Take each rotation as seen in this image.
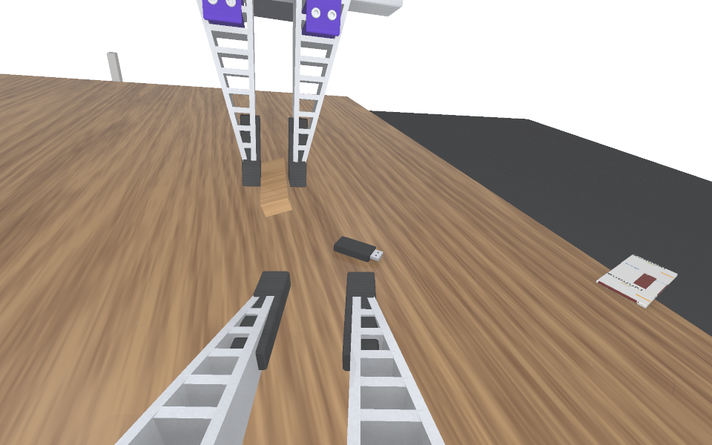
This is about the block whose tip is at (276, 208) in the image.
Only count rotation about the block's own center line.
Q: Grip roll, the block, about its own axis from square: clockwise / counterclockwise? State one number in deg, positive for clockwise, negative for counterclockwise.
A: -18.7

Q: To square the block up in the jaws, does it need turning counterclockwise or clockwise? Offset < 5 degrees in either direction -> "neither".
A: Clockwise
